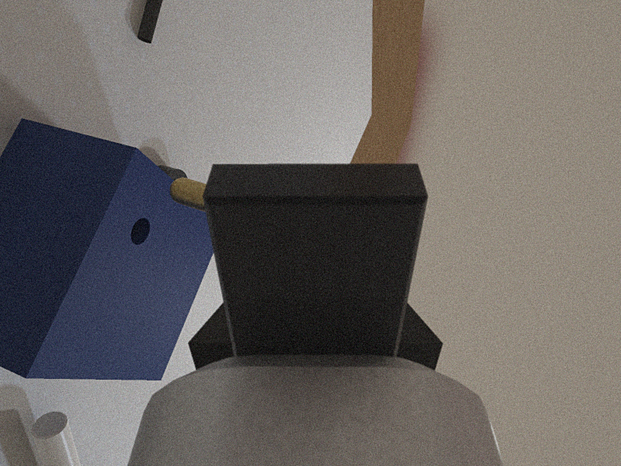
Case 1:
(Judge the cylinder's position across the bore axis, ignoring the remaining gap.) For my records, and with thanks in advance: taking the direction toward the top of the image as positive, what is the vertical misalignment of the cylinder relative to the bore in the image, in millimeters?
+17.1 mm

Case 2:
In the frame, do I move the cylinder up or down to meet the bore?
down

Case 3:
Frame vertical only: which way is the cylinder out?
Toward the top

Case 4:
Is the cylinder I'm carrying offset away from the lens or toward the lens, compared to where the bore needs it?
It's offset toward the lens.

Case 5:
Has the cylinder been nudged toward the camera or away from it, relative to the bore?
Toward it
